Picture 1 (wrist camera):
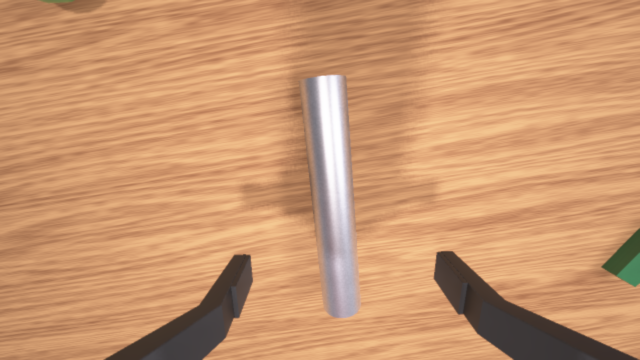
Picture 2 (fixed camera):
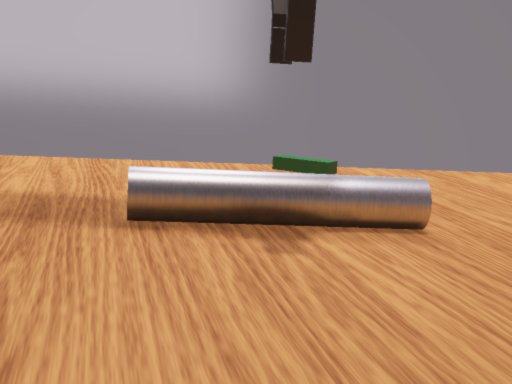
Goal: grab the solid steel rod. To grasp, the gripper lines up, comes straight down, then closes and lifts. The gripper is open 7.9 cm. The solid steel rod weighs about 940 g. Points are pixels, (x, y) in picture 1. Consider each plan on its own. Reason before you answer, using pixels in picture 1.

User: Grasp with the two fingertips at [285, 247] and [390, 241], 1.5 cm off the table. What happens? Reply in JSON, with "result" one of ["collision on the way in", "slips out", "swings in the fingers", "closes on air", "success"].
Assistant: Way in: clear.
The fingers overlap it by 1.5 cm from their tips.
Width at the pads: 2.9 cm
Once gripped, the pads press on it about 5° from head-on.
Weight: about 940 g
Center of mass: [333, 204], 3.2 cm horizontally from the middle of where it's gripped
That's more twist than the pads can resist.
Answer: {"result": "swings in the fingers"}

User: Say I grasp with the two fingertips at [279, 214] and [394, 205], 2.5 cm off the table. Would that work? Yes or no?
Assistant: Way in: clear.
The fingers overlap it by 0.5 cm from their tips.
They meet a corner or a slope.
That's too steep for friction to hold.
Answer: No

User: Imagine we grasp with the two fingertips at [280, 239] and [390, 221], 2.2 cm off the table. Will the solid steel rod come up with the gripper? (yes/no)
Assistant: Way in: clear.
The fingers overlap it by 0.8 cm from their tips.
They meet a corner or a slope.
That's too steep for friction to hold.
Answer: no
